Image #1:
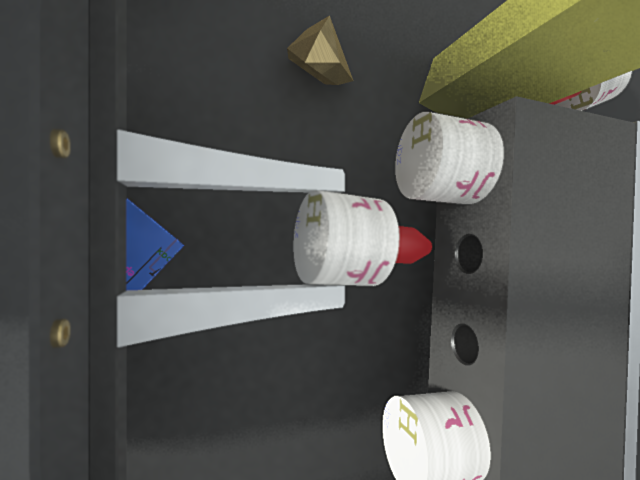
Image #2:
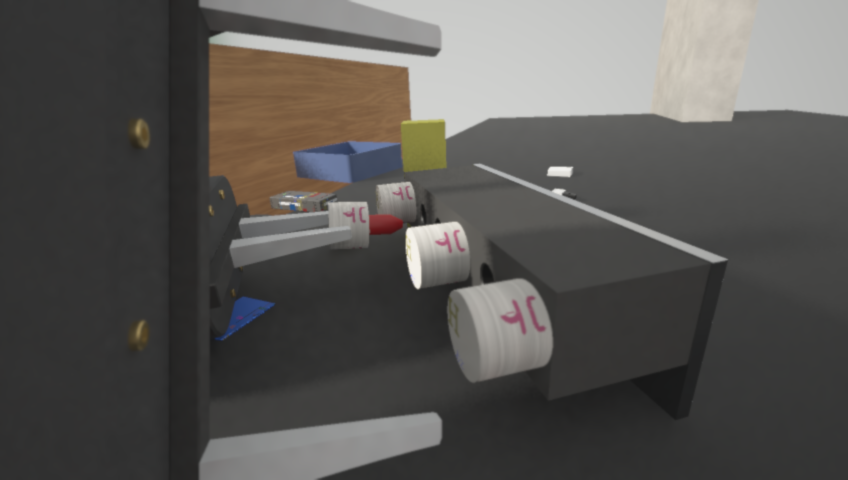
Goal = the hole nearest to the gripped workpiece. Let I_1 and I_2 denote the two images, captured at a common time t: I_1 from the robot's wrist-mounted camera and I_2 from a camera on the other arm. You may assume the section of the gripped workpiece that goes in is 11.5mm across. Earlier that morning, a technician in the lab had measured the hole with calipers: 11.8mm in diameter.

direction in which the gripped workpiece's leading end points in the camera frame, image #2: [0.97, -0.03, 0.24]
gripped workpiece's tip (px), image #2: (402, 224)
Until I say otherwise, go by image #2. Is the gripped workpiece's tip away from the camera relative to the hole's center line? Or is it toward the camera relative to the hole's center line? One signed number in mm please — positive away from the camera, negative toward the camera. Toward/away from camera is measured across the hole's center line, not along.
2.9
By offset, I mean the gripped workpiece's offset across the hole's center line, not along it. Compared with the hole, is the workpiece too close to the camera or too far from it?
Too far
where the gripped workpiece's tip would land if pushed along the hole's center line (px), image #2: (423, 221)
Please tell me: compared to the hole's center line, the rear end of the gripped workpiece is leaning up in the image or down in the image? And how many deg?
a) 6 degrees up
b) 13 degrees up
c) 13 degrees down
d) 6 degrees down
a
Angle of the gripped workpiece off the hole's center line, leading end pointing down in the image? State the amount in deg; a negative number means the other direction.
6
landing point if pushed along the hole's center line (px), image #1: (459, 248)
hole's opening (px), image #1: (468, 253)
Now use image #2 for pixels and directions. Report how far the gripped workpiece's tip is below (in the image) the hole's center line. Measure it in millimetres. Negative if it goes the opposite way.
3.9
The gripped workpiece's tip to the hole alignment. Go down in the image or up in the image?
up
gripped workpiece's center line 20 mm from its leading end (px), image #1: (374, 242)
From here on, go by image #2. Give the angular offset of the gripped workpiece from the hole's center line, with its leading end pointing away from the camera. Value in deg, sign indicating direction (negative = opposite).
0
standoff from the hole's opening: 12.5 mm
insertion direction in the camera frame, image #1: [0.95, 0.05, 0.31]
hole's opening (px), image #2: (423, 214)
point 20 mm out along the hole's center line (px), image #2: (389, 218)
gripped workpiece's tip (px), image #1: (426, 247)
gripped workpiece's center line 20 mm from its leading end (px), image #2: (367, 225)
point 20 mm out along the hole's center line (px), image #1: (414, 251)
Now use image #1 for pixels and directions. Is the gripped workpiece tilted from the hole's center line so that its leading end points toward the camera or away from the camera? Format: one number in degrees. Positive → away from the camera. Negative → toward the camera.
6
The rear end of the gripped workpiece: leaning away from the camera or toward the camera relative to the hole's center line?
toward
